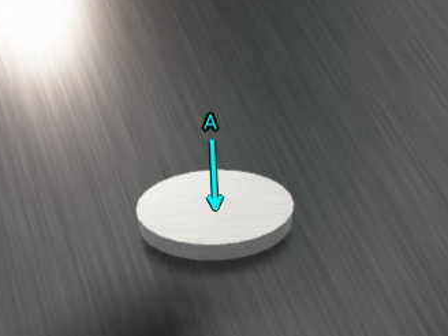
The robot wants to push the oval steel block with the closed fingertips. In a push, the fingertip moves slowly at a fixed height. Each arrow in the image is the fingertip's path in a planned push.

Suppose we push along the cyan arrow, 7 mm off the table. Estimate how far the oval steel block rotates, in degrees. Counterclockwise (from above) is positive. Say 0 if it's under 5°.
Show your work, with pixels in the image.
The push goes from (212, 140) to (215, 208).
In the image, it goes mostly down.
The center of mass is at (215, 214).
The push's line passes through the center of mass.
Pushing down, through the center of mass, slides it with almost no turn.
Answer: 0
